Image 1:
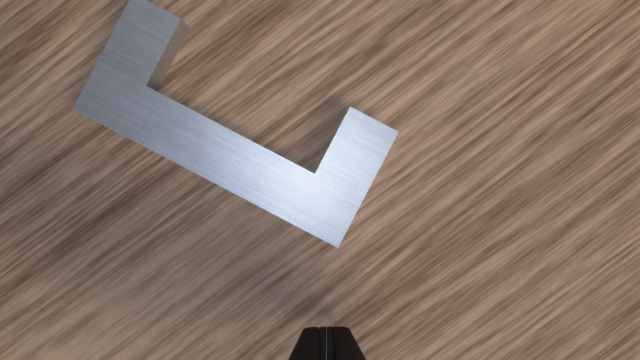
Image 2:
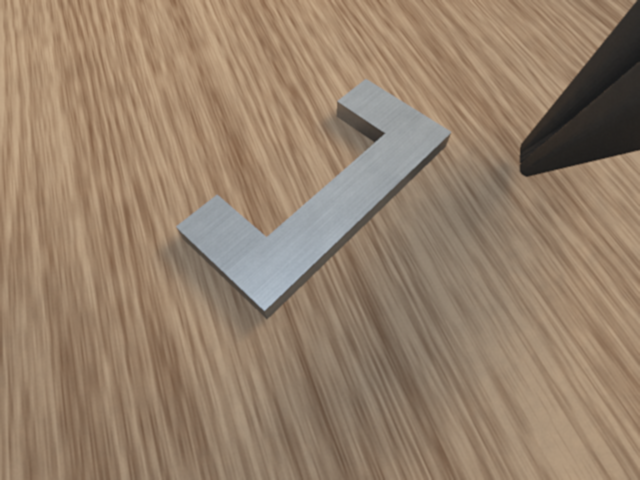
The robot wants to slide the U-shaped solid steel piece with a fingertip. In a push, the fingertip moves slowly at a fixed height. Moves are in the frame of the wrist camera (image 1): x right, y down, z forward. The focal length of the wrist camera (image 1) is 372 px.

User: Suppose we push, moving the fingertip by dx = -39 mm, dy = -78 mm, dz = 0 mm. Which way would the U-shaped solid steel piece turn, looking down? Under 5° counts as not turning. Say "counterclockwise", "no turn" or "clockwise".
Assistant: counterclockwise

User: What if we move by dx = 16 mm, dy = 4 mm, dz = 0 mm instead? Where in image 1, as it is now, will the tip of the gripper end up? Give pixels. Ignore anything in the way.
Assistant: (364, 338)

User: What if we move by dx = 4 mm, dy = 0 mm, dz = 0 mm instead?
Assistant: (336, 328)
